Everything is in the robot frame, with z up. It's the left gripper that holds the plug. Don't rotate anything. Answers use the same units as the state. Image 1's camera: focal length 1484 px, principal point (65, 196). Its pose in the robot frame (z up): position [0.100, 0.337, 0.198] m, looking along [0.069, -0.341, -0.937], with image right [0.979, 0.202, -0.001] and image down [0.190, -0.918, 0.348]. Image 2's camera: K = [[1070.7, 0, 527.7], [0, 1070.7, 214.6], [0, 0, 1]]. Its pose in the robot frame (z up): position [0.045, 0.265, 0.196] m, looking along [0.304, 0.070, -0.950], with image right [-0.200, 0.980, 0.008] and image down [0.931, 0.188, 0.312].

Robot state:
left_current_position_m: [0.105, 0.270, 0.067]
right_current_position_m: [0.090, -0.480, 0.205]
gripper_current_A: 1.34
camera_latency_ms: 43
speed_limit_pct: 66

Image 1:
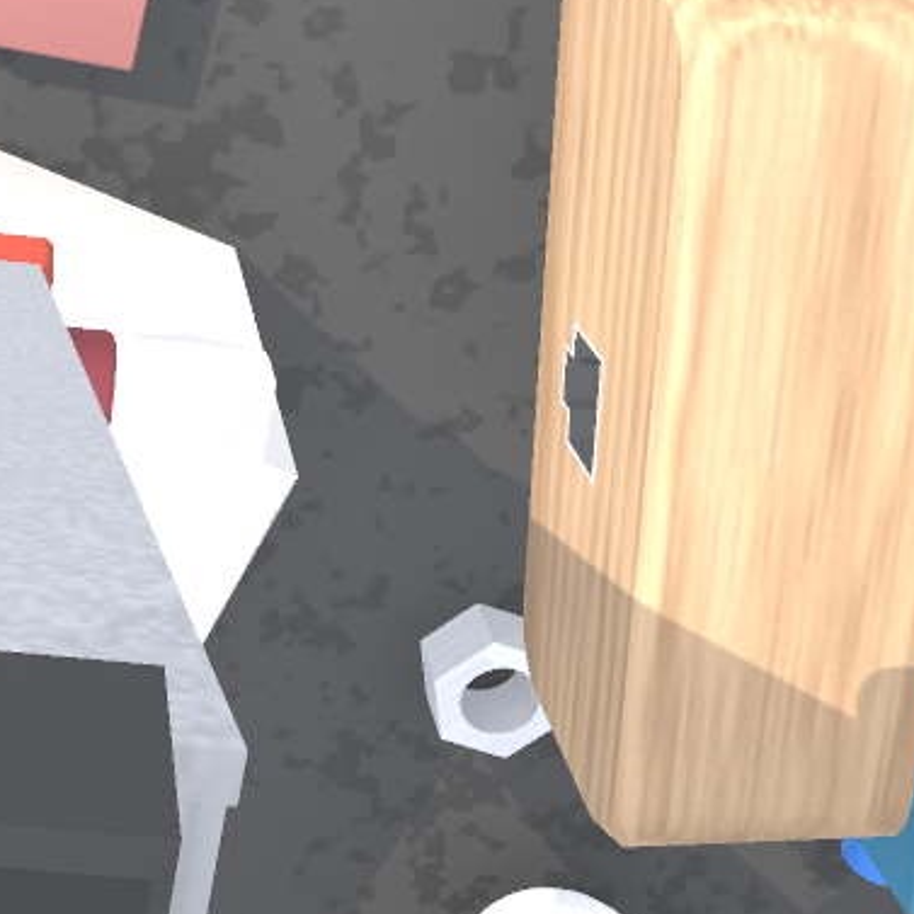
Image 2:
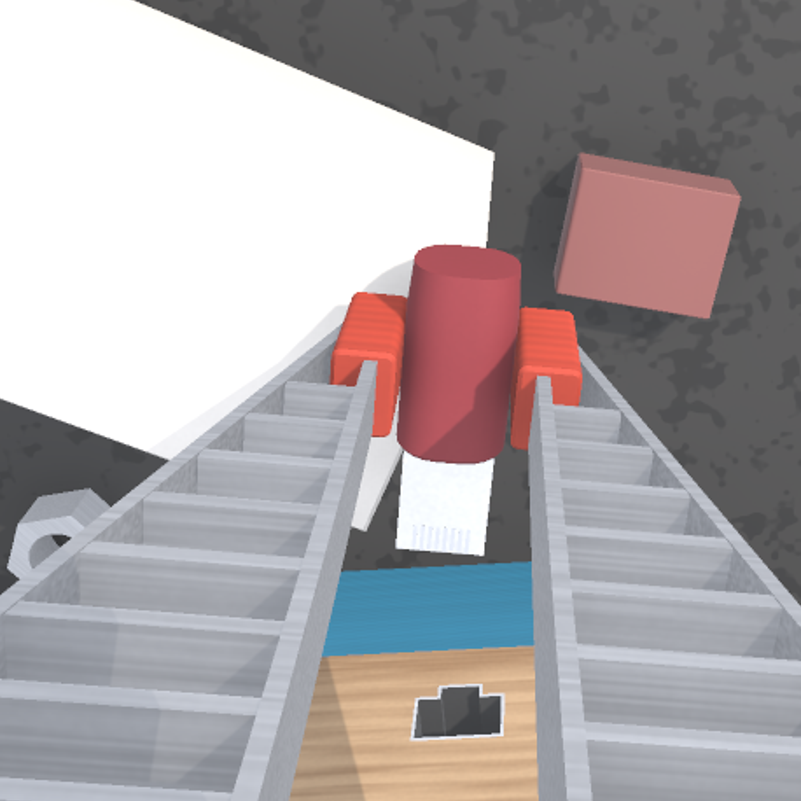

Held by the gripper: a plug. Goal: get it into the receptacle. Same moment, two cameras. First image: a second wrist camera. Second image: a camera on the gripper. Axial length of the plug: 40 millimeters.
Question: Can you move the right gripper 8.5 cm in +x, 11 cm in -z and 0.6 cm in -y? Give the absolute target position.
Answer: [0.175, -0.486, 0.095]

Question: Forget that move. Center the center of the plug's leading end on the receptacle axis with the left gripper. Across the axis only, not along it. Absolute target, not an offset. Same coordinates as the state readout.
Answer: [0.105, 0.270, 0.066]

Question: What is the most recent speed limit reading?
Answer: 66%
